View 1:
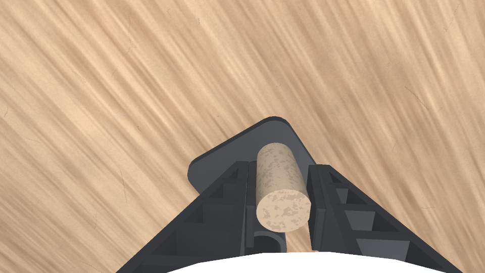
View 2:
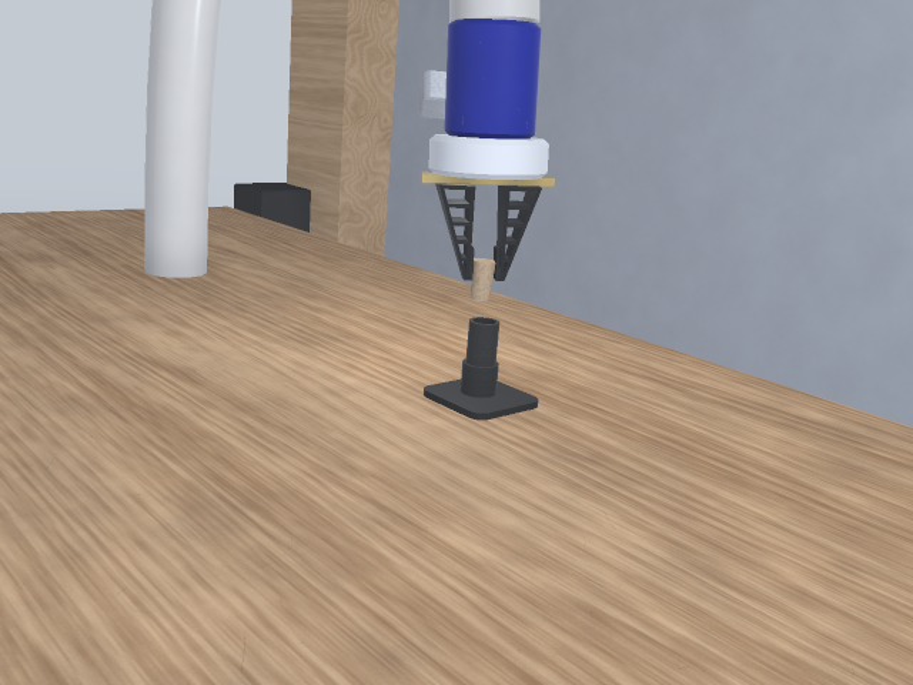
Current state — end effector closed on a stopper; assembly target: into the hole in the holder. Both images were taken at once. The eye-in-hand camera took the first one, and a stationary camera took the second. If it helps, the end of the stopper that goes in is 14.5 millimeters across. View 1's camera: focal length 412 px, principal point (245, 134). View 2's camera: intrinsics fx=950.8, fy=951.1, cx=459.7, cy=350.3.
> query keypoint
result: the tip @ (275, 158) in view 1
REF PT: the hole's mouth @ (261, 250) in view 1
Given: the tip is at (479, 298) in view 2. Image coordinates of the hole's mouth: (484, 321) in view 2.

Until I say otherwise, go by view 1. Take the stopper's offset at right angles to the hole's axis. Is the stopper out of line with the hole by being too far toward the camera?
Yes
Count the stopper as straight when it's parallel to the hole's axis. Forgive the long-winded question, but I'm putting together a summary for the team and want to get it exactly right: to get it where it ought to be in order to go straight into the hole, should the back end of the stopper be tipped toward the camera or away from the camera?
Toward
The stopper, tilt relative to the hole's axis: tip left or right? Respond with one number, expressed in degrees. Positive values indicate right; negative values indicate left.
-2
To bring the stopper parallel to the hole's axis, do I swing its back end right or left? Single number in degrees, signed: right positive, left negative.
-2
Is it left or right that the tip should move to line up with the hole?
left
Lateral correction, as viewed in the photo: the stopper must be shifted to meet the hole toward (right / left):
Left
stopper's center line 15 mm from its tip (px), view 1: (279, 185)
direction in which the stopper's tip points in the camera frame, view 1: [-0.03, -0.50, 0.87]
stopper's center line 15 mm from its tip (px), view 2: (482, 277)
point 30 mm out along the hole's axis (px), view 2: (488, 274)
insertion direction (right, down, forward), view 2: [-0.08, 0.96, 0.28]
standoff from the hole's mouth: 3.8 mm
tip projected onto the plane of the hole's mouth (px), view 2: (478, 304)
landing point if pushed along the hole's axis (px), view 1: (274, 152)
